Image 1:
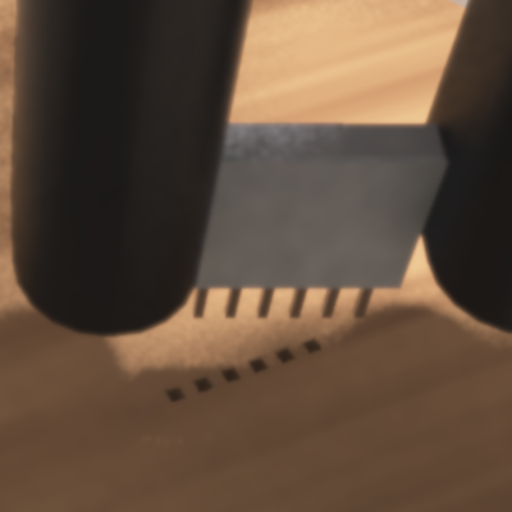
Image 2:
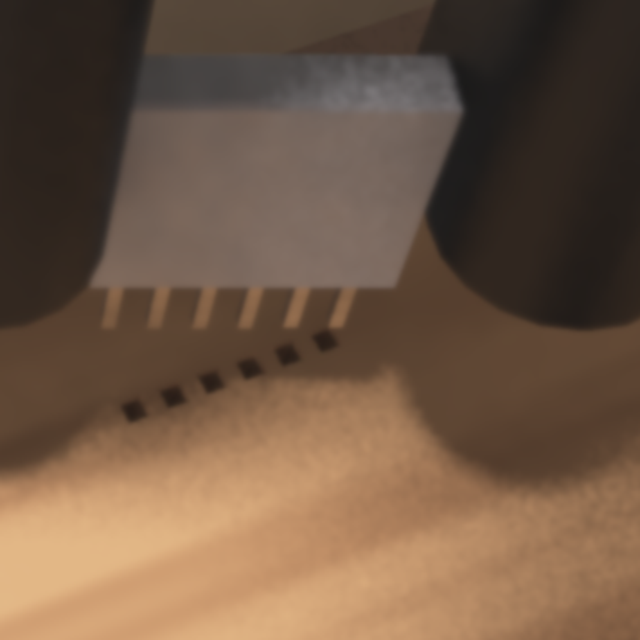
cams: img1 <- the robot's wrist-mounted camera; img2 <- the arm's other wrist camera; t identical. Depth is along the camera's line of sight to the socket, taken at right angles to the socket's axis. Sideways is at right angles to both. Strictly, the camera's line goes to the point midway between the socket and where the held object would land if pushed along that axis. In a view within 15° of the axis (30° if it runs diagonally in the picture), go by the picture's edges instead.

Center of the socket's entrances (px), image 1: [244, 369]
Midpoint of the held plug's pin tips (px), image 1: [277, 313]
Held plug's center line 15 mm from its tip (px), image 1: [311, 193]
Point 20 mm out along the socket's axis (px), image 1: [273, 198]
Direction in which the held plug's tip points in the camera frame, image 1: [-0.02, 0.60, 0.80]
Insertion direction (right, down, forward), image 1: [0.01, 0.67, 0.74]
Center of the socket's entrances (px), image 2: [231, 374]
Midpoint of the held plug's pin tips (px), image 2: [221, 321]
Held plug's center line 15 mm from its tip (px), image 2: [268, 153]
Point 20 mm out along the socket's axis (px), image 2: [310, 190]
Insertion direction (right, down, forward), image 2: [-0.05, 0.52, 0.85]
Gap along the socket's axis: 6.7 mm
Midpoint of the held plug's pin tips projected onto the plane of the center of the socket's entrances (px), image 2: [198, 377]
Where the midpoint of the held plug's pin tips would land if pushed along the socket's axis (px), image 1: [268, 366]
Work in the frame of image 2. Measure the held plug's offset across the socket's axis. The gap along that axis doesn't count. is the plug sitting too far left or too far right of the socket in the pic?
too far left
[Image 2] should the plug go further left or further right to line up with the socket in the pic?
further right
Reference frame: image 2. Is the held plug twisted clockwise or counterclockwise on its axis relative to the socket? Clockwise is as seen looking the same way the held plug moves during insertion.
Clockwise
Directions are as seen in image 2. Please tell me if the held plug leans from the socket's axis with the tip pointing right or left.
Right
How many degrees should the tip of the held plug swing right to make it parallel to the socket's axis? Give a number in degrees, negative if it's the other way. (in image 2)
-3.7
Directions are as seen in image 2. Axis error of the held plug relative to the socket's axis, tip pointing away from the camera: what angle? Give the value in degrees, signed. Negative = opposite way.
-4.0
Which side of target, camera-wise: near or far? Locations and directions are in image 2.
Near.
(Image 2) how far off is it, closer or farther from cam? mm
closer, 1.1 mm
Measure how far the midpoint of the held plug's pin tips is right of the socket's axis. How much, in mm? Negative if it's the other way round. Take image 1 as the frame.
1.8
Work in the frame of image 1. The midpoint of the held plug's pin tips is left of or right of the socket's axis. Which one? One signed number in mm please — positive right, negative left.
1.8
